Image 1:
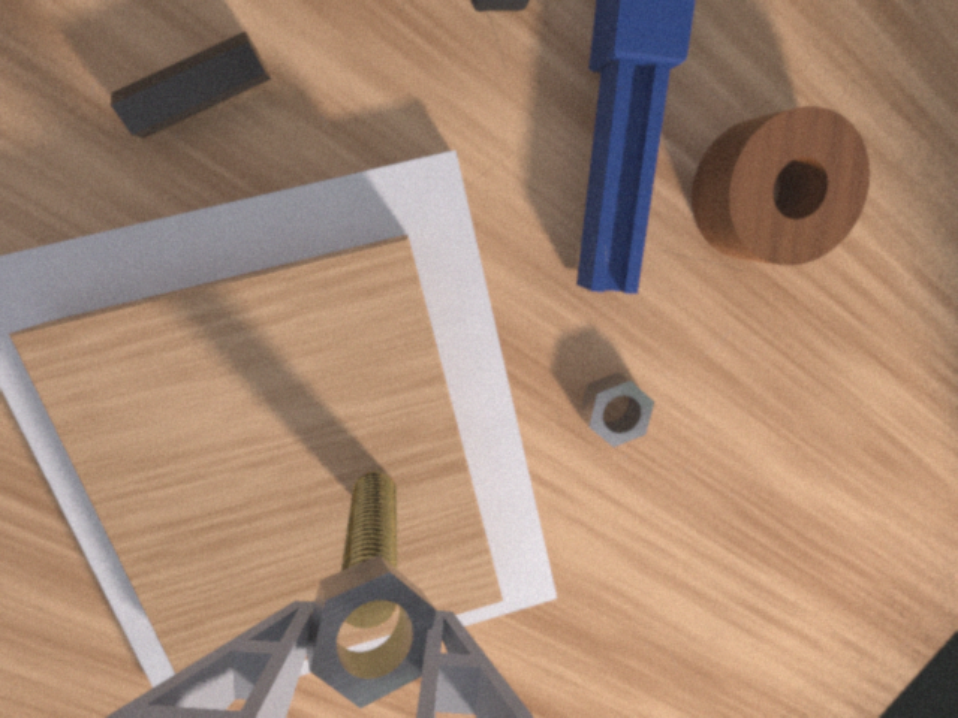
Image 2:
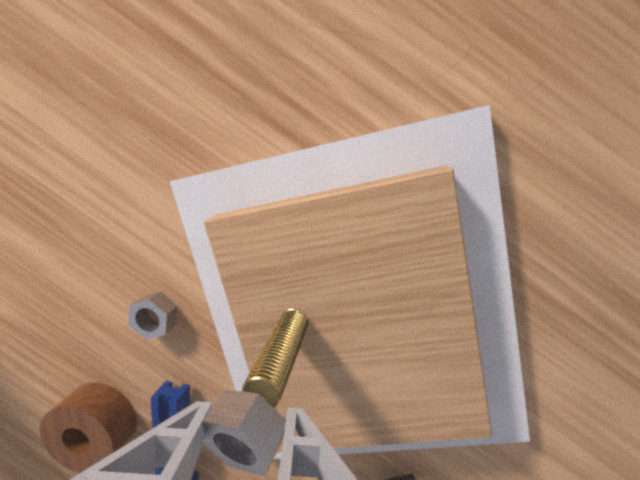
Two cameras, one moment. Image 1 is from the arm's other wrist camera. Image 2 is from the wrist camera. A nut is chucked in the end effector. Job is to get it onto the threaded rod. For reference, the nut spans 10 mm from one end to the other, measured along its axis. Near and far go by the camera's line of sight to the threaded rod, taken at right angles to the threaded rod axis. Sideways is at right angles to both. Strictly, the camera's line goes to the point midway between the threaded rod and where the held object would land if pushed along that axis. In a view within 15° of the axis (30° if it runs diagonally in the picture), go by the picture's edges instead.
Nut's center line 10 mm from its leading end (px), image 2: [234, 448]
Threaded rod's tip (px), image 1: [367, 604]

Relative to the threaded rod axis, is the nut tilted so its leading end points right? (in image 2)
Yes

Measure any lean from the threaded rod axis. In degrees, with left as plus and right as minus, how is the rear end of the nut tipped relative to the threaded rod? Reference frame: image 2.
+5°

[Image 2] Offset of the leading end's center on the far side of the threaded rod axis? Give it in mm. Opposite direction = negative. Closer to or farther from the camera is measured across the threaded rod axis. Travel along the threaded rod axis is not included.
+1.9

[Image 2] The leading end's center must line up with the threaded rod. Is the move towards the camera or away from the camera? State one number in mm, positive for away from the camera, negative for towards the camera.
-1.9
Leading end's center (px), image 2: [254, 414]
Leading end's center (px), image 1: [365, 615]
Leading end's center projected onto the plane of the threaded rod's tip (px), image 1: [366, 595]
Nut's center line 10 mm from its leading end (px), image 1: [375, 638]
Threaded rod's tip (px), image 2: [260, 395]

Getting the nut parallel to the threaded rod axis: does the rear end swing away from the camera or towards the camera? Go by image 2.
Towards
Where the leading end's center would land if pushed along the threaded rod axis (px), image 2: [260, 401]
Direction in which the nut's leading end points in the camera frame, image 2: [0.36, -0.50, 0.79]

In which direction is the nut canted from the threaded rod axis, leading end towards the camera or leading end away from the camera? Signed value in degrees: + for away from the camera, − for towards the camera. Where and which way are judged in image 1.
+18

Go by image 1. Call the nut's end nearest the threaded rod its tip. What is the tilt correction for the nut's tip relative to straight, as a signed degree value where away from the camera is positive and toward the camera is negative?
-18°
